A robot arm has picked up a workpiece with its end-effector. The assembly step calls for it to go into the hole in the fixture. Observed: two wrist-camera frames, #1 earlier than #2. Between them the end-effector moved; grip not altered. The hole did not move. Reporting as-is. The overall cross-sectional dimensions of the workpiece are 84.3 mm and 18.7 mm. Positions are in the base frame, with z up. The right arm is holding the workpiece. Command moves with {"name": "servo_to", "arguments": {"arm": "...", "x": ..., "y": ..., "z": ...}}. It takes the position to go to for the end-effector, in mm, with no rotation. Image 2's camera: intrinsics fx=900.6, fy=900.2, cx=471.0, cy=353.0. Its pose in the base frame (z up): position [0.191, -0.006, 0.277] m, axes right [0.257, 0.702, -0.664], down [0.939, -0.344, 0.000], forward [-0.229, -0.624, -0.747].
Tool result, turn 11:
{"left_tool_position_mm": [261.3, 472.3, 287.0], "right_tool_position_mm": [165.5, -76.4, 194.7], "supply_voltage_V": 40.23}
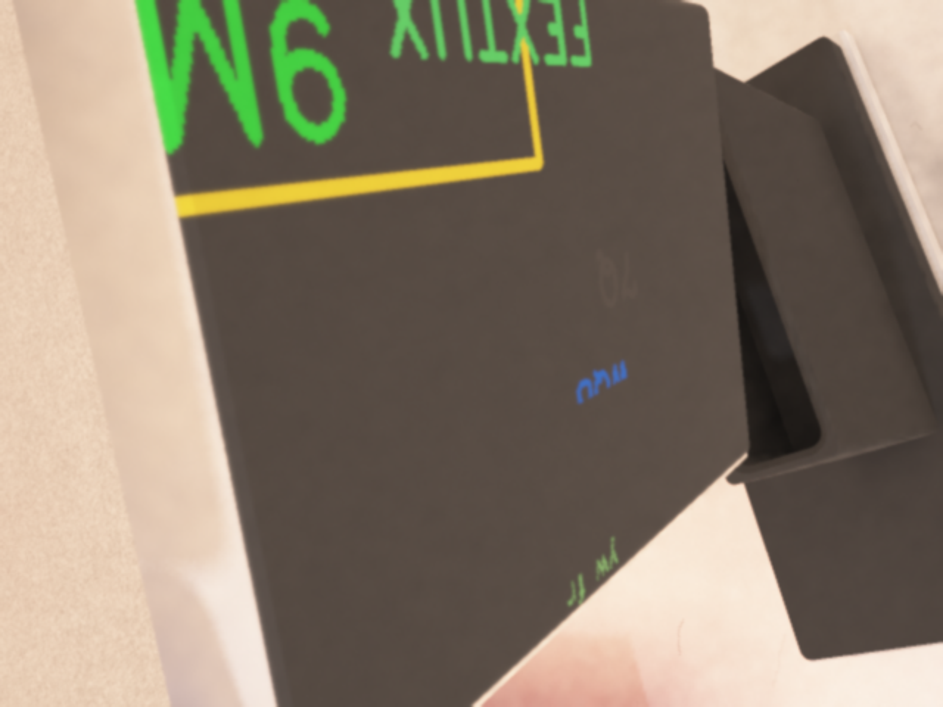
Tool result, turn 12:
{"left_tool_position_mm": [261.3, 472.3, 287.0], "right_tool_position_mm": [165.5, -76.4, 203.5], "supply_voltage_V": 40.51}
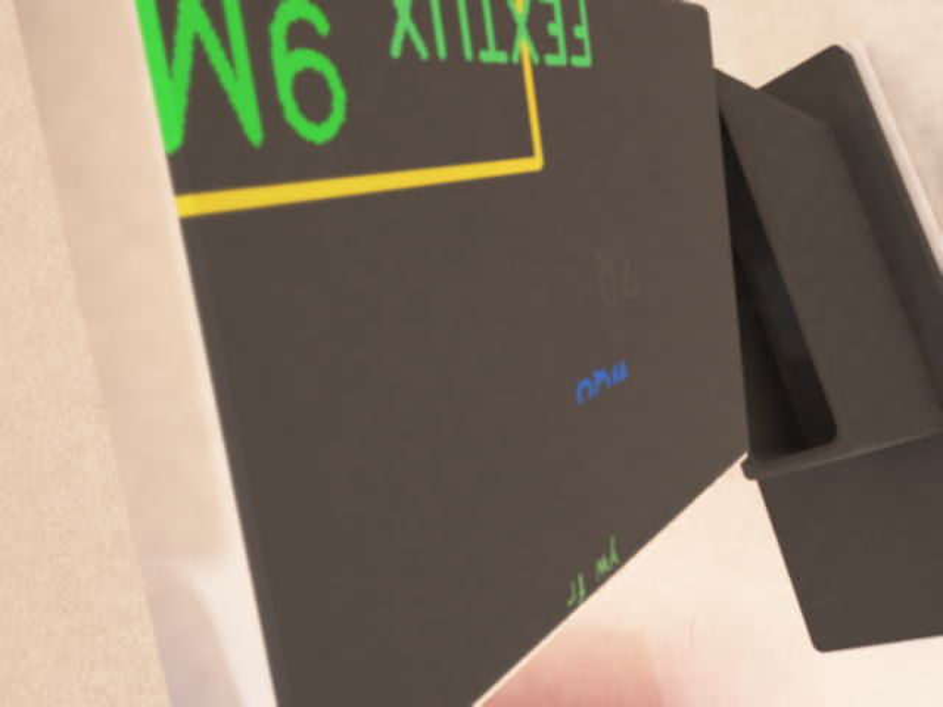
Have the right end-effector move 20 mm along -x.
{"name": "servo_to", "arguments": {"arm": "right", "x": 145.5, "y": -76.4, "z": 203.5}}
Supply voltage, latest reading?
40.51 V
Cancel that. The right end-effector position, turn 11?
[165.5, -76.4, 194.7]
